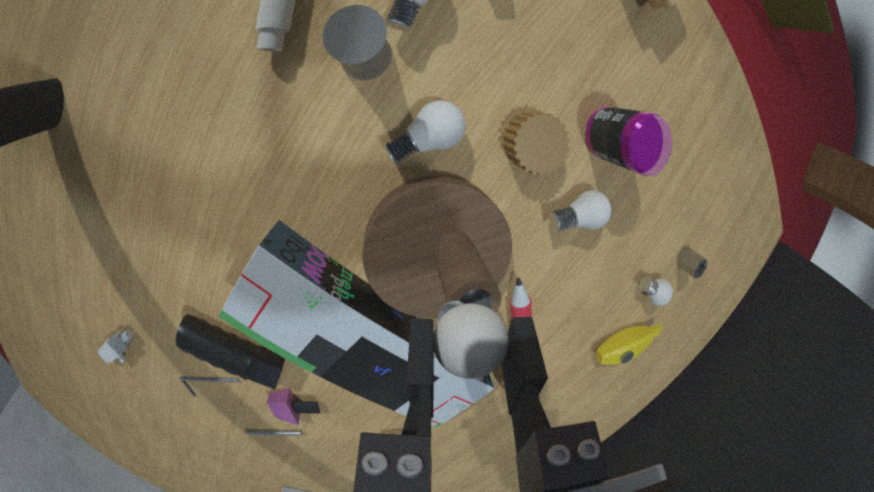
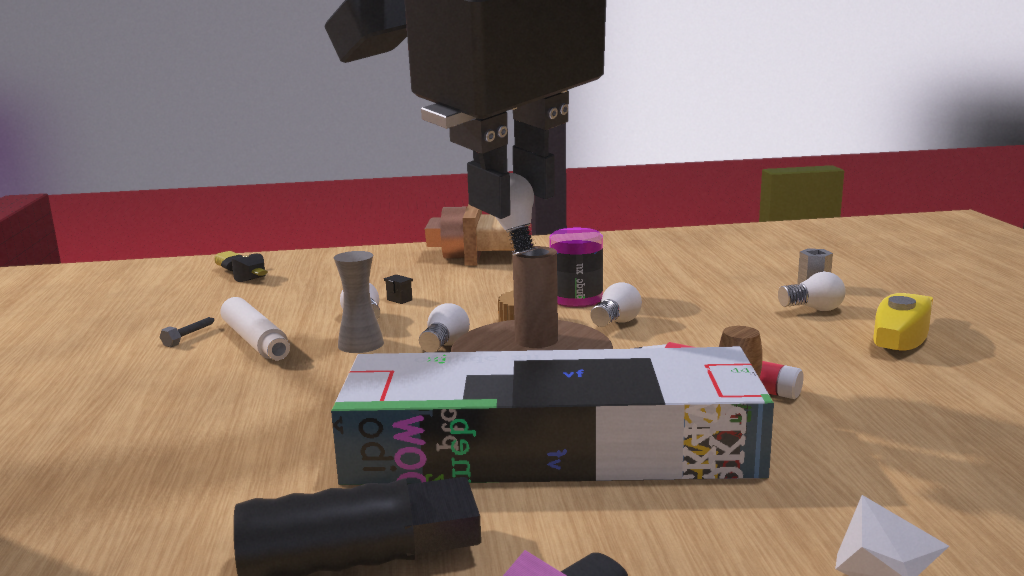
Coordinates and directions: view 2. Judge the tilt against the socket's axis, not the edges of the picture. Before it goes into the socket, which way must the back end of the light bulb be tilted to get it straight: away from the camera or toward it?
The back end must be tilted 16° toward the camera.
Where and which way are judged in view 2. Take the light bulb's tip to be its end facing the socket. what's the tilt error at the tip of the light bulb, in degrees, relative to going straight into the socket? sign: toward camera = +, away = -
+16°
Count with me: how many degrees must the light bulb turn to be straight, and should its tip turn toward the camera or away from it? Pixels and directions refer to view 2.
16 degrees, away from the camera.
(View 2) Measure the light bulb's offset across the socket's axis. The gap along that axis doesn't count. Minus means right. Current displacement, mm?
4.9 mm
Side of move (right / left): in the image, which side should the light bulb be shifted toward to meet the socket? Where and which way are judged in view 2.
Right
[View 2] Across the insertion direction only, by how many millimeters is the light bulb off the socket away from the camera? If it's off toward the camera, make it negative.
-9.1 mm
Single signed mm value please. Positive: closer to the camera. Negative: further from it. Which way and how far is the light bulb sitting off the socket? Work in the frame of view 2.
9.1
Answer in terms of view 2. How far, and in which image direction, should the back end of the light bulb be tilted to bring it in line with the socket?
15° to the right
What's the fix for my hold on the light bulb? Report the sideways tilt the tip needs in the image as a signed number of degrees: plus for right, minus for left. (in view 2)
-15°
